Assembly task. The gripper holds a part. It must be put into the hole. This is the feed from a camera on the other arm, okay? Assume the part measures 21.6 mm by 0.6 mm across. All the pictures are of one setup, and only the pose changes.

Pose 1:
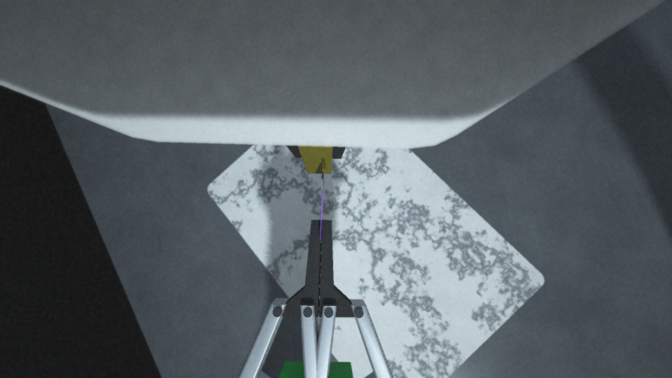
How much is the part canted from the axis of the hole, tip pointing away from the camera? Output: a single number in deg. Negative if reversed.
0.0

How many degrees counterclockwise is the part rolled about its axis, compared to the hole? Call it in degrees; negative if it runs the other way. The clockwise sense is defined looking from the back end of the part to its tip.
0.0

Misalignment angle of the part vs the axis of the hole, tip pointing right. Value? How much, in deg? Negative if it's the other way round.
0.0

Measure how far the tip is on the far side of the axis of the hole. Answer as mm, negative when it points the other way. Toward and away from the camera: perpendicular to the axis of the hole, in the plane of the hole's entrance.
0.0

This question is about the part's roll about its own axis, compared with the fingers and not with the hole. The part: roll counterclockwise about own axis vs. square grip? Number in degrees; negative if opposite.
0.0

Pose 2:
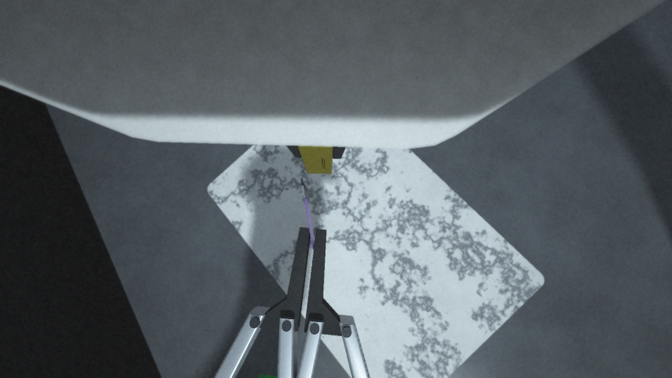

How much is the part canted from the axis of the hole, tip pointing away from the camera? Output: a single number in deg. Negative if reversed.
1.5

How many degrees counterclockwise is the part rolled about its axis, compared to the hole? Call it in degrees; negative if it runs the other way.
0.0

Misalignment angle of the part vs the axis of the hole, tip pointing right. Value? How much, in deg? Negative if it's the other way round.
-11.7

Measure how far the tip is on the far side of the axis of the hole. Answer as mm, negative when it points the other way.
-5.2

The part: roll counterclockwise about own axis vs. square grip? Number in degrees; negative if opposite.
0.1

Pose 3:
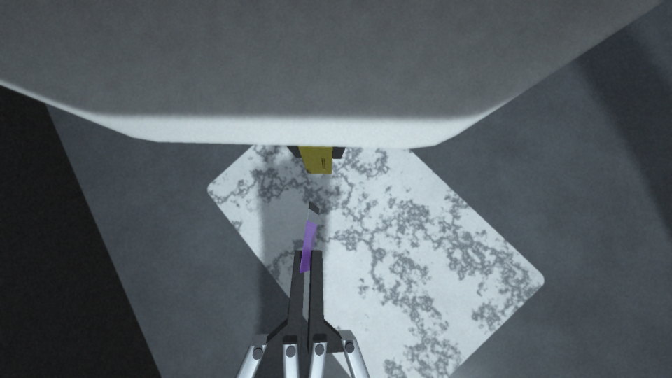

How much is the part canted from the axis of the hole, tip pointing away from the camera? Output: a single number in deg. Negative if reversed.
1.7

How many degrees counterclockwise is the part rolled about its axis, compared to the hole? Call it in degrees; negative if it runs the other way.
10.4

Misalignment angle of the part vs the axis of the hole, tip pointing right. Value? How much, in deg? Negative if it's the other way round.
5.5

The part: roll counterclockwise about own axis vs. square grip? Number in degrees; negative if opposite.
19.7

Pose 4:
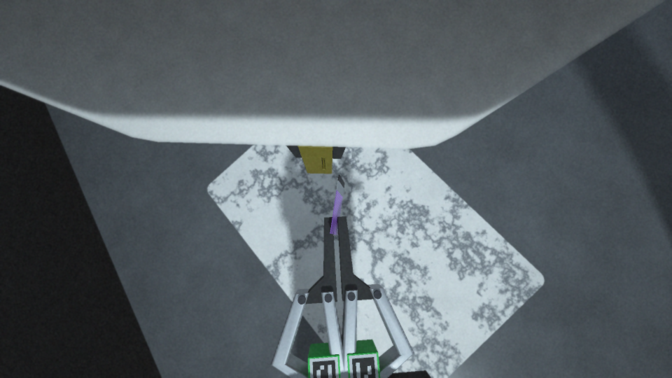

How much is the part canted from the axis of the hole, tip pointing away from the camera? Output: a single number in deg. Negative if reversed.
0.2

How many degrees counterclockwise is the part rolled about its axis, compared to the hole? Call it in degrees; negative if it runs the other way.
12.1

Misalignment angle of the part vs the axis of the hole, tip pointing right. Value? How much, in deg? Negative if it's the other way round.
7.3

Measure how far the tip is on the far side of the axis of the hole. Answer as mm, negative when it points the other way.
16.8

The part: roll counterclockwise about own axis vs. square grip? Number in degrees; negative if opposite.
12.0

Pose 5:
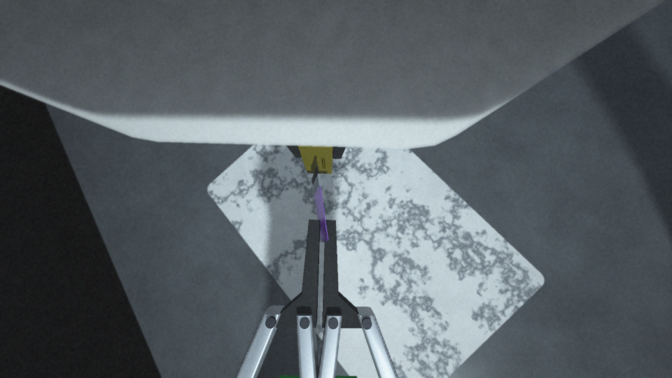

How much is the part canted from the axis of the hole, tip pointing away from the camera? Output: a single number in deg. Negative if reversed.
2.4

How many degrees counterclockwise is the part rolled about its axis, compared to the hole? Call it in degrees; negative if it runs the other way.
-10.7

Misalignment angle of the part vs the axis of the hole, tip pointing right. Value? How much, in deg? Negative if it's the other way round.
-10.1

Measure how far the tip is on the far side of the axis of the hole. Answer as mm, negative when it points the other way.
-12.2

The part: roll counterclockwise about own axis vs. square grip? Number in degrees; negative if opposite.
-10.5

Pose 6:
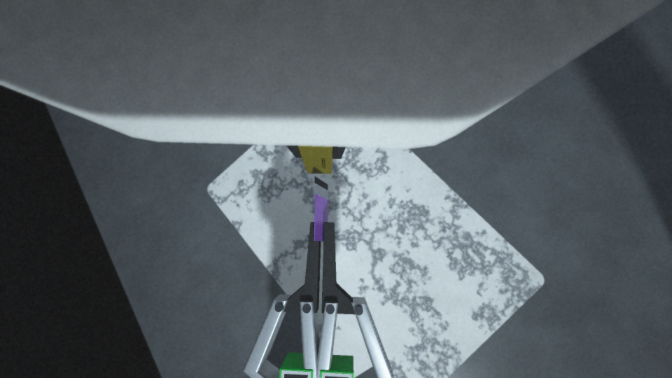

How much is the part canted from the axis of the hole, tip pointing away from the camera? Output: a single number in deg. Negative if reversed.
1.0

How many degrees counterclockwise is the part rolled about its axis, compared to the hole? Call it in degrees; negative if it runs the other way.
19.0

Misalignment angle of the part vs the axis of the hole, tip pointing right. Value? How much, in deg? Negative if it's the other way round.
-1.8

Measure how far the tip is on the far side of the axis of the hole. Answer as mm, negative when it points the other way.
8.1

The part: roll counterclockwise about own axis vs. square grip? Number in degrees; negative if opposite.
14.2

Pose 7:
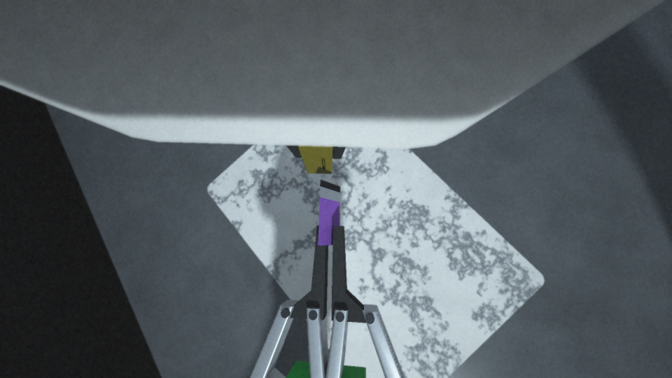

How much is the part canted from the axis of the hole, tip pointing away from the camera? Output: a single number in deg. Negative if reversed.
0.0

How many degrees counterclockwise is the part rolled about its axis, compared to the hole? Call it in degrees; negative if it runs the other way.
32.8

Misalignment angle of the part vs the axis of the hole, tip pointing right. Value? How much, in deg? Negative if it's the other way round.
0.0

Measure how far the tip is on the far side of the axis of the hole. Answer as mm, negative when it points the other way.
4.2

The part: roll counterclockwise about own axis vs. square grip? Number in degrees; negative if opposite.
23.3

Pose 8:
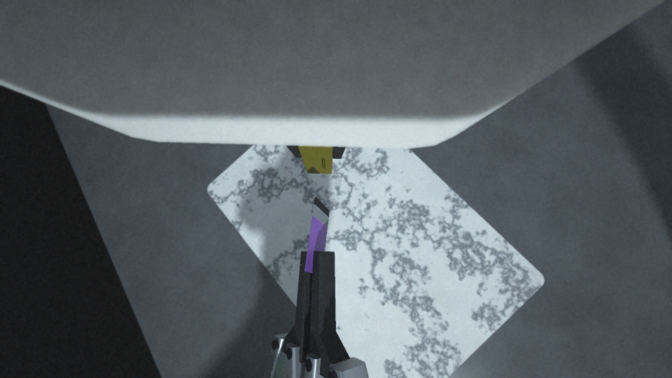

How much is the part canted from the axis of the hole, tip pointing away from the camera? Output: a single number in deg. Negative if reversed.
11.6

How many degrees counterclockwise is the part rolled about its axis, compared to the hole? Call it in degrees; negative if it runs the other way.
19.5

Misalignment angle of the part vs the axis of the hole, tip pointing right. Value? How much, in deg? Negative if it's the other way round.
5.1

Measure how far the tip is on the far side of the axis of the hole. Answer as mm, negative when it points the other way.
-5.0

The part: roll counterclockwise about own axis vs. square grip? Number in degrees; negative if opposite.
-31.6
